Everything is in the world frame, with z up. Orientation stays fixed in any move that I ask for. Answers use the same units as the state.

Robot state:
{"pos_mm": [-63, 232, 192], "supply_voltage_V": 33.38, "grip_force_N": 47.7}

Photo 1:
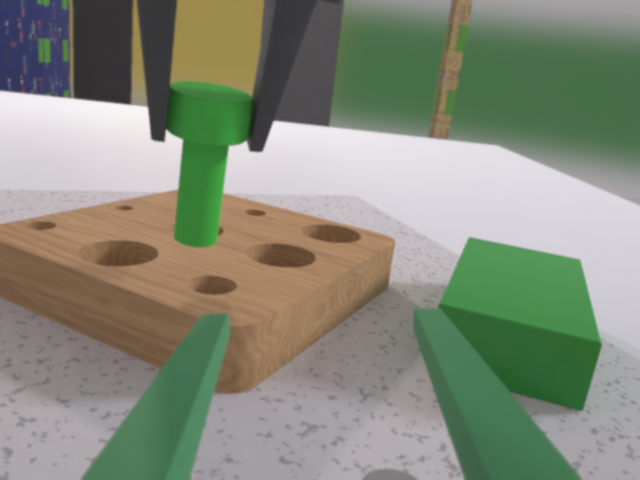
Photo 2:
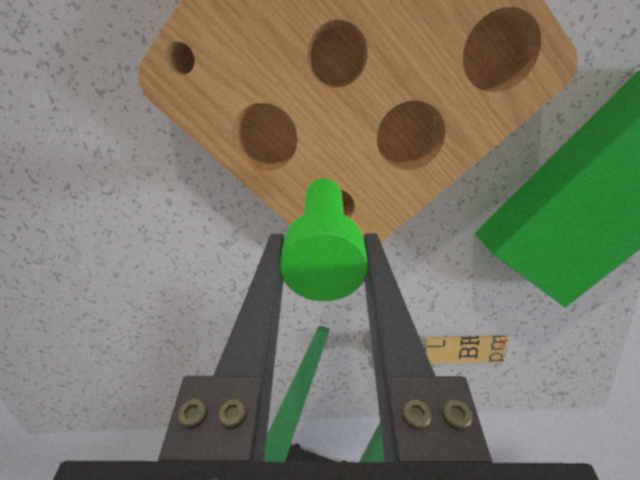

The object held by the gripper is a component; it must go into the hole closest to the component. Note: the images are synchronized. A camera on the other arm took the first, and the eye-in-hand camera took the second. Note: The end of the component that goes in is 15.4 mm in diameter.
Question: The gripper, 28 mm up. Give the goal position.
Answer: [-63, 232, 220]
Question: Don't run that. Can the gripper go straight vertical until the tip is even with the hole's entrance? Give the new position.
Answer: [-63, 232, 178]
